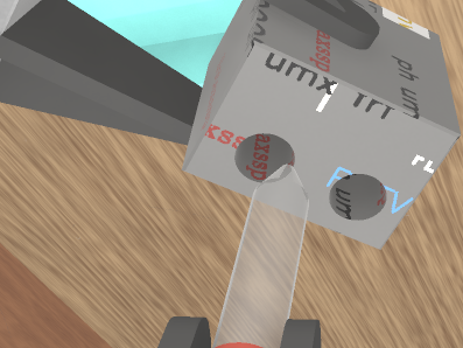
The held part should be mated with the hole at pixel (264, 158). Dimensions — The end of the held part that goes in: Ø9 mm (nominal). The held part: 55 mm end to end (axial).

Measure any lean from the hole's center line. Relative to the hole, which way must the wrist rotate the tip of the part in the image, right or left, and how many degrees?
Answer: Left, 4.8 degrees

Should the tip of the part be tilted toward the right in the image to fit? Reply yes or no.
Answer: no

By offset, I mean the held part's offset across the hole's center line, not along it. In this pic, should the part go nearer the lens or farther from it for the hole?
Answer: Farther

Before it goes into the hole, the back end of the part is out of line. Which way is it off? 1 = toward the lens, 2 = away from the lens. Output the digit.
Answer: 2

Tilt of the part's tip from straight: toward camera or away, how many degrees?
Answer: Toward, 2.7°

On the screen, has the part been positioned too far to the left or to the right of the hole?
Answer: It has been positioned too far to the right.

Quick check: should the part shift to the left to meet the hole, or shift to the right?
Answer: It should shift to the left.
